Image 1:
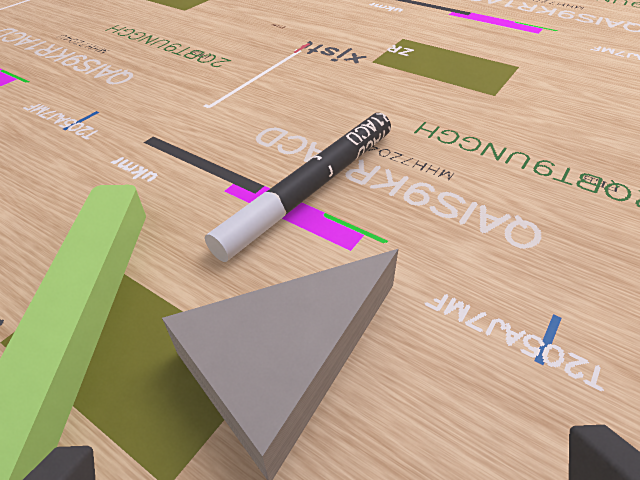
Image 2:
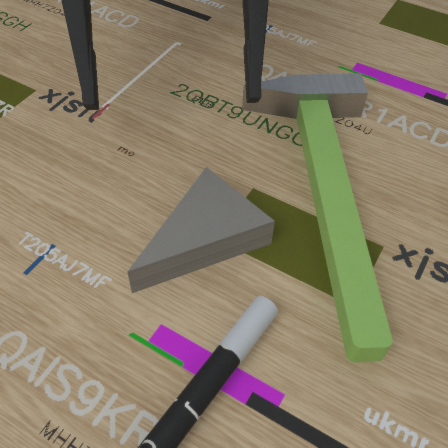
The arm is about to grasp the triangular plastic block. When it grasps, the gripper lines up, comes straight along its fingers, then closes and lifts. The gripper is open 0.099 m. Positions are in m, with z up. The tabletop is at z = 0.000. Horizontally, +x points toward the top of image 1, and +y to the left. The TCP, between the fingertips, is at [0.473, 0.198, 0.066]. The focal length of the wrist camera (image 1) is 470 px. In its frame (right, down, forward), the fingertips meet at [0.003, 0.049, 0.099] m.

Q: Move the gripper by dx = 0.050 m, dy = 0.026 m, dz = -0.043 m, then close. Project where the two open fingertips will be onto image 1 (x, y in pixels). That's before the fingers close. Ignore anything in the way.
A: [114, 370] and [397, 359]

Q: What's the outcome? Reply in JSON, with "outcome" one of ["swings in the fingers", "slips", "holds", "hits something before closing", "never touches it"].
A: {"outcome": "slips"}
